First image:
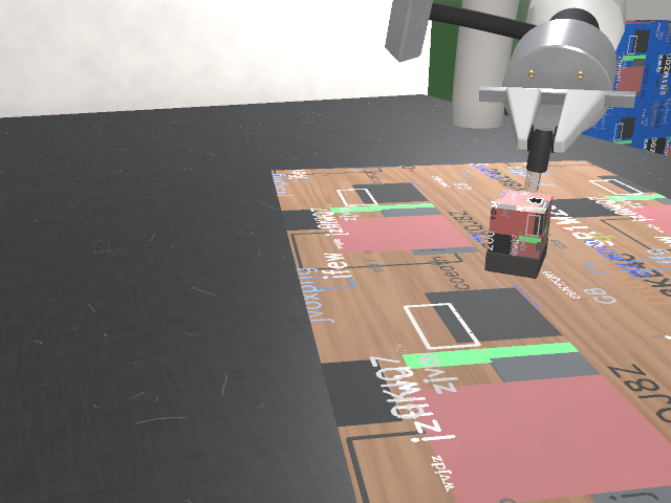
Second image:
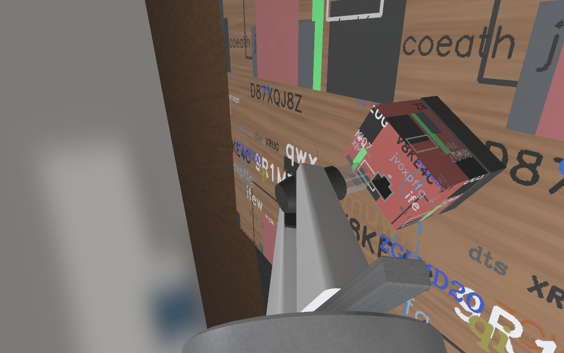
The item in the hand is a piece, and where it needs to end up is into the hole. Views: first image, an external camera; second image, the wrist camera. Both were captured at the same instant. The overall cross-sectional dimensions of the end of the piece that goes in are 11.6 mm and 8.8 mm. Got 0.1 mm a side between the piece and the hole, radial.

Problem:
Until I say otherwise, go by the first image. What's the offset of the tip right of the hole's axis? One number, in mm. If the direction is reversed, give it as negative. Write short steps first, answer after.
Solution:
Tip at (532, 190), hole at (536, 200)
Gap along the axis ≈ 9.2 mm
Pushed straight in, it lands at (530, 202)
Its miss has a component of 5.3 px left
Scale that way ≈ 1.47 px/mm
Offset = 5.3 / 1.47 = 3.6 mm
=> -3.6
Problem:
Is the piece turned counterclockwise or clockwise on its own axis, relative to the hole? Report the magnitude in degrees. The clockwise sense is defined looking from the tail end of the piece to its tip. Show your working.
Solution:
Across its tip, its midline runs from (526, 189) to (538, 191)
Matched to the hole, that would run from (526, 189) to (538, 191)
So it's rolled about 0°
=> 0 degrees
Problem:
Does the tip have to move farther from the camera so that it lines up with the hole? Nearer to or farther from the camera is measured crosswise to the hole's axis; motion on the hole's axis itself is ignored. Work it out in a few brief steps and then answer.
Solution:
The first image: tip at (532, 190), hole at (536, 200)
The second image: tip at (362, 175), hole at (381, 186)
Let g be the gap along the axis, d the offset away from the first image's camera, and s the offset to the right in the first image
s ≈ -3.6 mm
In the first image it looks 7.0 mm out along the axis: 0.96 g + 0.27 d = 7.0
In the second image it looks -7.7 mm across the axis (down is positive): 0.86 d + 0.51 s = -7.7
Solving: g = 9.2 mm, d = -6.8 mm
=> Yes
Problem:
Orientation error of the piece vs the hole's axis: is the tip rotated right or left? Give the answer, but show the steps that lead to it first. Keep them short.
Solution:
Tip at (532, 190)
30 mm back along its center line: (540, 148)
If it were straight, that would be at (537, 147)
The difference has a component of 3.1 px right
At about 1.52 px/mm, that's 3.1 / 1.52 = 2.0 mm
Its tail end leans asin(2.0 / 30) = 4° that way, so its tip points left
=> Left
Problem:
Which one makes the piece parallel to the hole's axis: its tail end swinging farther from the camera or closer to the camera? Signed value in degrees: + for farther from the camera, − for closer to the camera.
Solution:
1
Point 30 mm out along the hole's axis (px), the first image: (541, 159)
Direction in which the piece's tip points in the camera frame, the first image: [-0.06, 0.92, 0.39]
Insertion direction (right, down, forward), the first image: [-0.01, 0.93, 0.36]
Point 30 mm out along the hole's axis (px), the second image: (333, 200)
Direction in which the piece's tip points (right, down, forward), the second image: [0.88, -0.23, 0.42]
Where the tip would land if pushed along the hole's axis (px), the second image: (376, 171)
